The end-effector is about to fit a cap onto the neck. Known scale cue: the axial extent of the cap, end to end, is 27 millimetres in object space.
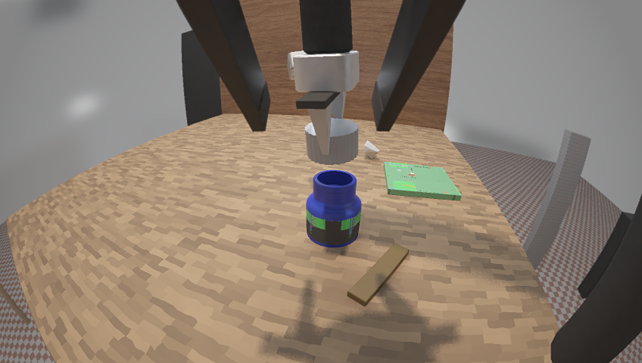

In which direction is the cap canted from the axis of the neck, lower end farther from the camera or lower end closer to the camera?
farther

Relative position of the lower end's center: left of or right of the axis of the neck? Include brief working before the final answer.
Lower end at x=332, y=152, neck at x=335, y=178
Gap along the axis ≈ 25.9 mm
Pushed straight on, it lands at x=331, y=177
Its miss has a component of 3.3 px left
Scale that way ≈ 1.0 px/mm
Offset = 3.3 / 1.0 = 3.3 mm
So: left

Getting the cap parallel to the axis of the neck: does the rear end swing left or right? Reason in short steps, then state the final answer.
Lower end at x=332, y=152
20 mm back along its center line: x=331, y=133
If it were straight, that would be at x=333, y=132
The difference has a component of 1.4 px left
At about 1.08 px/mm, that's 1.4 / 1.08 = 1.3 mm
Its rear end leans asin(1.3 / 20) = 4° that way, so its lower end points right
So: right
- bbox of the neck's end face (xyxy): [314, 169, 356, 187]
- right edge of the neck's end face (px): x=355, y=178
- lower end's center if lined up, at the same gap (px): x=336, y=153
